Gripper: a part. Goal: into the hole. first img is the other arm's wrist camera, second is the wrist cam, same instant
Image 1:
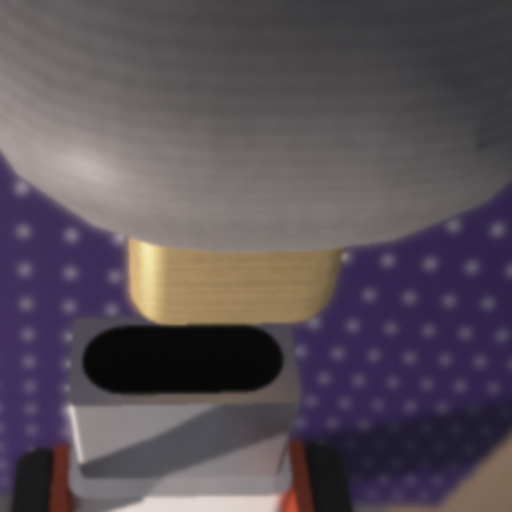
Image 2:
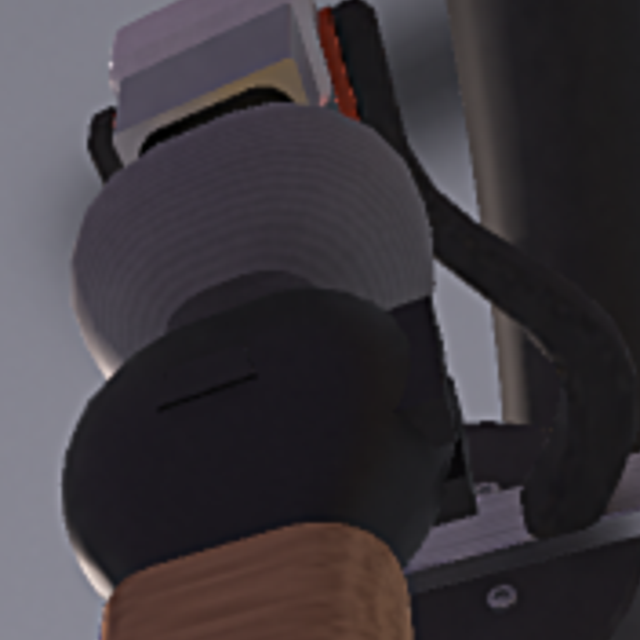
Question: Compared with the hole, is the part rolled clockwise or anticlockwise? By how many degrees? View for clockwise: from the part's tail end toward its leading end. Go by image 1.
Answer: 0°
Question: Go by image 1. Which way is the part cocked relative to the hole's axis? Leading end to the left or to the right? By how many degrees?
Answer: 0°
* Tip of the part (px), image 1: (229, 297)
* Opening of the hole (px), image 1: (182, 358)
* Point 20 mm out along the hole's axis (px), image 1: (190, 162)
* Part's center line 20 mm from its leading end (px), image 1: (262, 40)
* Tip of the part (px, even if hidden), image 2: (250, 174)
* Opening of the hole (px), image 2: (218, 146)
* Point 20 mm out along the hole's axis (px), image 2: (214, 248)
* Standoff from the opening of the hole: 7.9 mm
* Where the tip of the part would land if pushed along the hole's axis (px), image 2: (250, 136)
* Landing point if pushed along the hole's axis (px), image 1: (222, 360)
